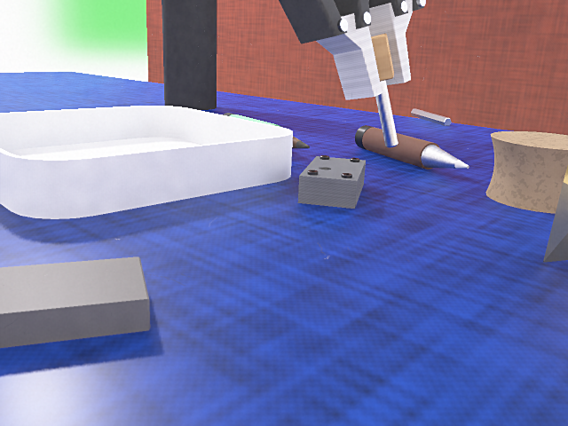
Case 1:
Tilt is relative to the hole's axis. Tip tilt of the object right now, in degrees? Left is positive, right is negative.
-16°
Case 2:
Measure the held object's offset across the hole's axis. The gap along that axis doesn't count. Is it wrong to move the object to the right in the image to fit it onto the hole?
Yes
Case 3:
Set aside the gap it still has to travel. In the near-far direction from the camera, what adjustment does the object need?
Move it farther from the camera.
